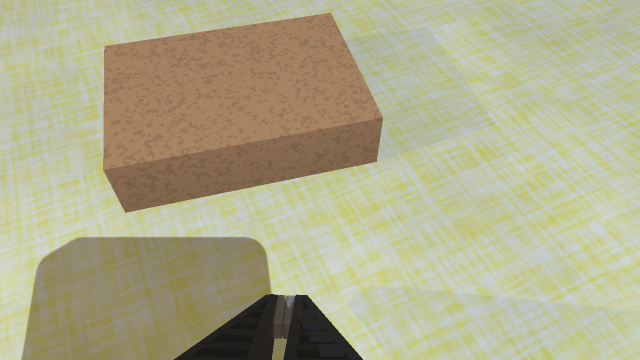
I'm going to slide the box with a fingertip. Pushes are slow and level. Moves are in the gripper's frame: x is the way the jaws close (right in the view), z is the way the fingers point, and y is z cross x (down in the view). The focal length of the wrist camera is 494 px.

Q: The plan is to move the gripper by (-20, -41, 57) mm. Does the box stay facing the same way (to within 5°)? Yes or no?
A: Yes

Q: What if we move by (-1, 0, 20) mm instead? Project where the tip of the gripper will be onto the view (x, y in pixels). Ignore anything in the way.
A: (287, 270)

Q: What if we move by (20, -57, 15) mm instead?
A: (360, 100)

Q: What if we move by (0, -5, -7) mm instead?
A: (284, 299)

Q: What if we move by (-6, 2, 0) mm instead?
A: (265, 307)
